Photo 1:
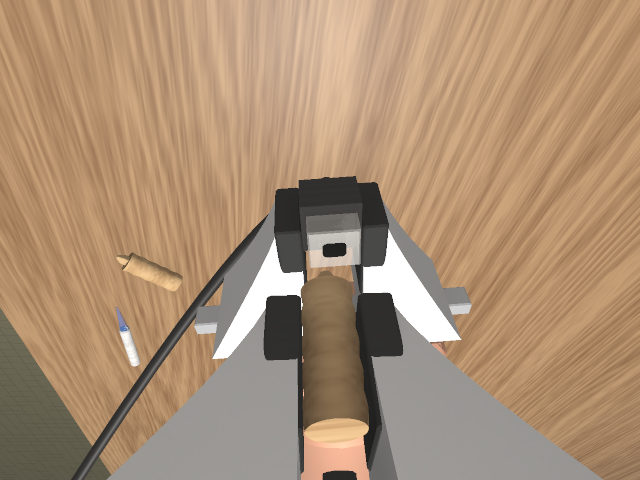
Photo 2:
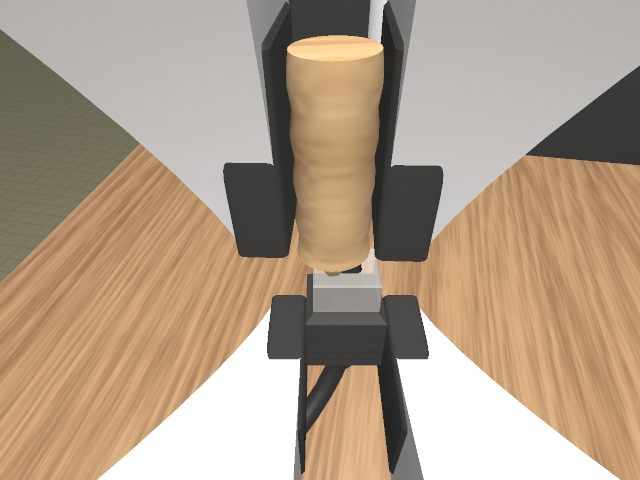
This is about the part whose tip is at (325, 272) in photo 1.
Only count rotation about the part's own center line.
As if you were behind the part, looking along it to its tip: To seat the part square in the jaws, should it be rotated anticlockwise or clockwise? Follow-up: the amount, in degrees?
9° clockwise
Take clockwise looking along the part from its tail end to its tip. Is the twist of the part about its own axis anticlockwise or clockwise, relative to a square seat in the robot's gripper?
anticlockwise
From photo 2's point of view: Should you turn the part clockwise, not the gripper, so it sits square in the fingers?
yes
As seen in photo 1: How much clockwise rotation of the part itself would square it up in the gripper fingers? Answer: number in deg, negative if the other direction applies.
+9
